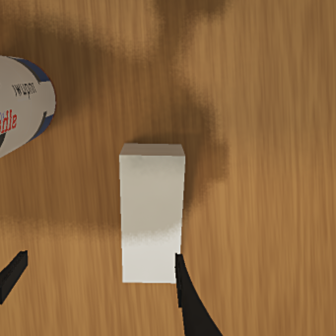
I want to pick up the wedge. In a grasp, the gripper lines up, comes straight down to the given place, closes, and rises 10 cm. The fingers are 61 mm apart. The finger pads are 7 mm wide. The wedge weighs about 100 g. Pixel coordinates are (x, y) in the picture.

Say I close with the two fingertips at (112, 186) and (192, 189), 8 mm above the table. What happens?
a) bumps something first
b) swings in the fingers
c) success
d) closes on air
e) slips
c
